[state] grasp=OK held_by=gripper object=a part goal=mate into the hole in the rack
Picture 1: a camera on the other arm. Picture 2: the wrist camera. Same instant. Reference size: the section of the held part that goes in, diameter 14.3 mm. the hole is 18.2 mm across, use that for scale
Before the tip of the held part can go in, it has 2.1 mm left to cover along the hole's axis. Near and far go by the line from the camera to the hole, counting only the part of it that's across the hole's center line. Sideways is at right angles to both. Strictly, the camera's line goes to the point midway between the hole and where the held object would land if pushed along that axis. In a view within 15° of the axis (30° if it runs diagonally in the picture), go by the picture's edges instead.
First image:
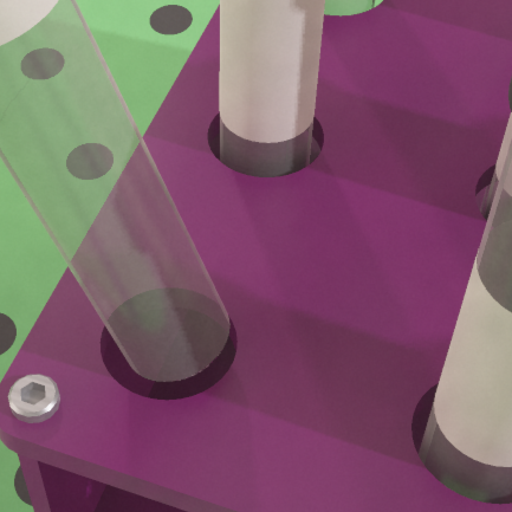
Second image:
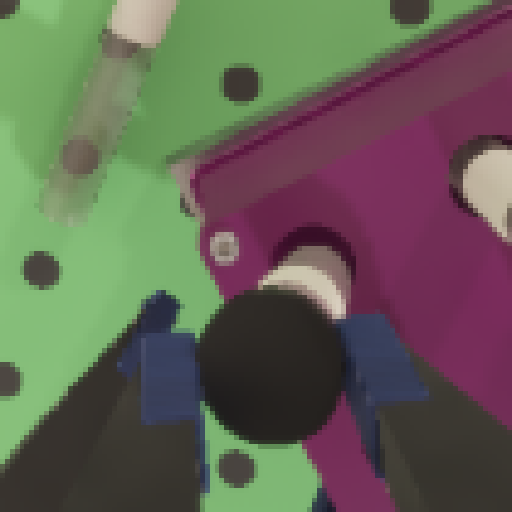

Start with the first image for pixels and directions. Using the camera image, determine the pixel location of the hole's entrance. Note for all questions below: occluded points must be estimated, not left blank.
x=168, y=341
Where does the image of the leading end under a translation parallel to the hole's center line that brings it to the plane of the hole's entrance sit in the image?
x=180, y=349
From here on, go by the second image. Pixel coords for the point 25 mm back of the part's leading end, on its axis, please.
x=308, y=292
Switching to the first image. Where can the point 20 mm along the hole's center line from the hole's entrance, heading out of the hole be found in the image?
x=162, y=242
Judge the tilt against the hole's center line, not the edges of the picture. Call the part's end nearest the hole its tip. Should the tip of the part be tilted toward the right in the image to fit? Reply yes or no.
no
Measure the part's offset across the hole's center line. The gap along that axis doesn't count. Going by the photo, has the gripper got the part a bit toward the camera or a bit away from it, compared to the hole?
A bit toward the camera, 1.4 mm.
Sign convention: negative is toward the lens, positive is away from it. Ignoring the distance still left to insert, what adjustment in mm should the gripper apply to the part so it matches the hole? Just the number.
1.4
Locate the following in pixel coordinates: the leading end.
x=179, y=340
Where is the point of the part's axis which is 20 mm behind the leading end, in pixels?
x=123, y=238
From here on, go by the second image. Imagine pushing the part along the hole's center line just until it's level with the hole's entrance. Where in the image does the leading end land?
x=314, y=276
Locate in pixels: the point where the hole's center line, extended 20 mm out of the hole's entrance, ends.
x=328, y=302
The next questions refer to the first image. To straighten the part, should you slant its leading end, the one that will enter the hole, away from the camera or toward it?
away
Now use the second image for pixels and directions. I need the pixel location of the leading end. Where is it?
x=315, y=280
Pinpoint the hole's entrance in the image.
x=313, y=267
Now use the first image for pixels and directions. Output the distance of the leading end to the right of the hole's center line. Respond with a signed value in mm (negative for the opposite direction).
1.4
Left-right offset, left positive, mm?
-1.4 mm
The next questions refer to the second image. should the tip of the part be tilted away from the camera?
no
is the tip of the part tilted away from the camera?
yes
